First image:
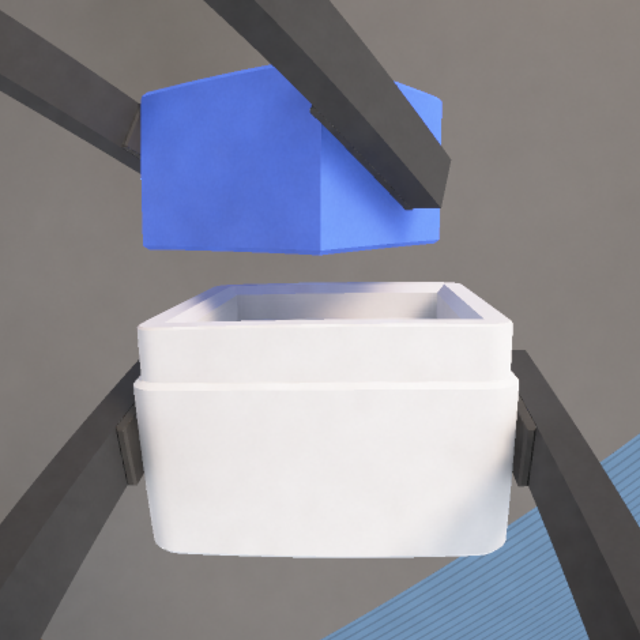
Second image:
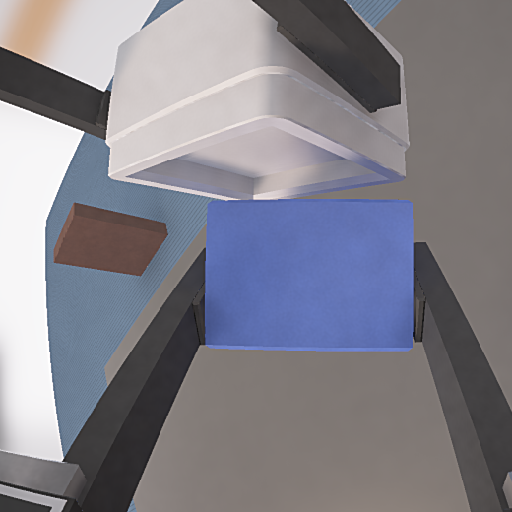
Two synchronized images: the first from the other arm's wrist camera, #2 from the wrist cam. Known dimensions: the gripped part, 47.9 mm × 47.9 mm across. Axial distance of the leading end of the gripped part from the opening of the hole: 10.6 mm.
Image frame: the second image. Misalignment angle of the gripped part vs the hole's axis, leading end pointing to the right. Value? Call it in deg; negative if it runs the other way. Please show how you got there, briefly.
Leading end at (314, 216)
30 mm back along its center line: (313, 322)
If it were straight, that would be at (316, 322)
The difference has a component of 3.0 px to the left
At about 3.57 px/mm, that's 3.0 / 3.57 = 0.8 mm
Its back end leans asin(0.8 / 30) = 2° that way, so its leading end points to the right
So: 2
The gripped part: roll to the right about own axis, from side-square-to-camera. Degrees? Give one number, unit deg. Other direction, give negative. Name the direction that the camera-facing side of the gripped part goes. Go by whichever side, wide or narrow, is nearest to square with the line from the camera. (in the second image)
-3
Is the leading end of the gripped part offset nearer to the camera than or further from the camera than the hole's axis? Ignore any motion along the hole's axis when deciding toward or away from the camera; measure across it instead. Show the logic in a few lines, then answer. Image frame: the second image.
The second image: leading end at (314, 216), hole at (259, 175)
The first image: leading end at (295, 243), hole at (330, 298)
Let g be the gap along the axis, d the offset away from the second image's camera, and s the offset to the right in the second image
s ≈ 15.1 mm
In the second image it looks 11.5 mm out along the axis: 0.97 g + 0.26 d - 0.02 s = 11.5
In the first image it looks -7.6 mm across the axis (right is positive): 0.66 d - 0.75 s = -7.6
Solving: g = 10.7 mm, d = 5.6 mm
So: further
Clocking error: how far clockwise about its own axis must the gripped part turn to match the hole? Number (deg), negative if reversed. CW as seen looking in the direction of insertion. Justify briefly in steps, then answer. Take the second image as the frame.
Across its leading end, its midline runs from (234, 216) to (395, 216)
Matched to the hole, that would run from (253, 223) to (388, 208)
So it's rolled about 31° clockwise
So: -31
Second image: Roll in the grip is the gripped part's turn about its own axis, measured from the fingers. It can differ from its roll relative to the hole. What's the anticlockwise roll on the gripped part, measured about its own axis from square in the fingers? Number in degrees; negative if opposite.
0
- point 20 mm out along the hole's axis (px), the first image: (328, 199)
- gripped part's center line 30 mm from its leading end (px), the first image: (295, 110)
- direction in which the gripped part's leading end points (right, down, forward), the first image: [-0.01, 0.95, 0.30]
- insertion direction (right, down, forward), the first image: [0.01, 0.96, 0.28]
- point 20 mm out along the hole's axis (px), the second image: (259, 247)
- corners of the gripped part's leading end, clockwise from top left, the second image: (212, 200), (407, 199), (387, 228), (250, 228)
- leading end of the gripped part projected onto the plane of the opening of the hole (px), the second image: (313, 179)
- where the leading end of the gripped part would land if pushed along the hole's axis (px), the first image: (296, 290)
